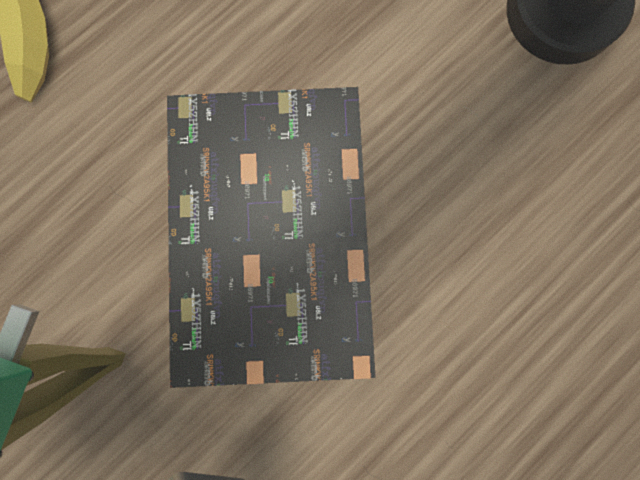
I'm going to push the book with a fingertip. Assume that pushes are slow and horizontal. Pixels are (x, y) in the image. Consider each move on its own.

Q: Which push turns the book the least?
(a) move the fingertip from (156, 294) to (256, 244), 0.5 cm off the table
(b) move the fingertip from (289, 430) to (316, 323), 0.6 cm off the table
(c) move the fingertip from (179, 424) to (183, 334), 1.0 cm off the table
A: (a)
